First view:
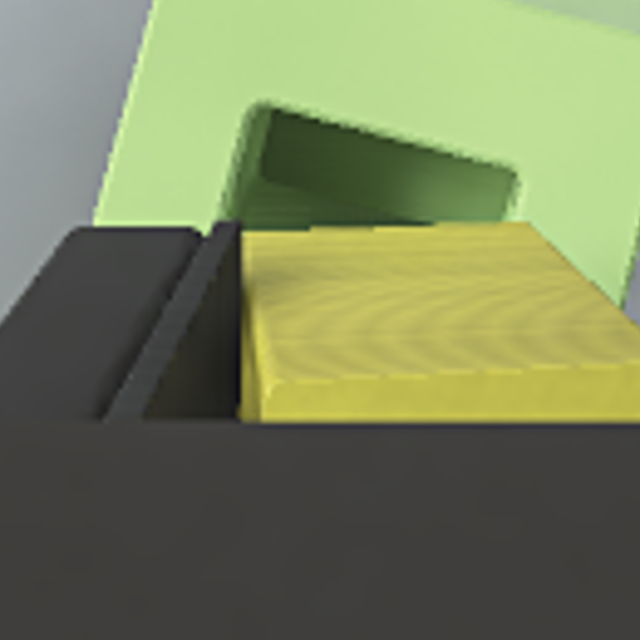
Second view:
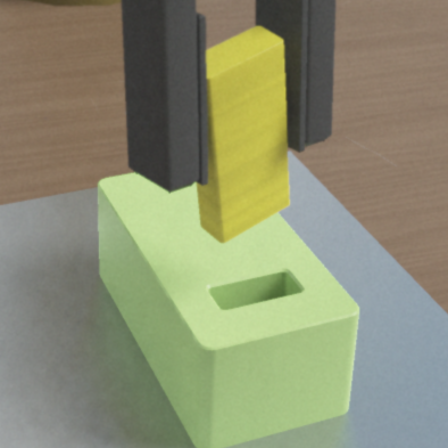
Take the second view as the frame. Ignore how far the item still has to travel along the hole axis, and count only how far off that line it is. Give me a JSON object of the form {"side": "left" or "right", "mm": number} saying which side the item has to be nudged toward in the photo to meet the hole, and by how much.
{"side": "right", "mm": 2.7}

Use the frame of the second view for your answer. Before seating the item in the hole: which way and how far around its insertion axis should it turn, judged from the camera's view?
clockwise 14°

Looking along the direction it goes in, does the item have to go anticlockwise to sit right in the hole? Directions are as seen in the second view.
No

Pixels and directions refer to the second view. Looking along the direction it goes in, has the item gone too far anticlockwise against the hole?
Yes

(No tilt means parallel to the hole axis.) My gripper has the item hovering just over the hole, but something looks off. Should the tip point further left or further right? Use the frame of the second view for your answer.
Further left.

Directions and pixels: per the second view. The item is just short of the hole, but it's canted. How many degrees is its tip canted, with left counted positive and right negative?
-5°

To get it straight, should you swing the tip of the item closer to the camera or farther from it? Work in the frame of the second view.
closer

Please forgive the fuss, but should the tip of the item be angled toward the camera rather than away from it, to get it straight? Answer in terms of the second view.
Yes

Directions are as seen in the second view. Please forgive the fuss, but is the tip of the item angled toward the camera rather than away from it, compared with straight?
No
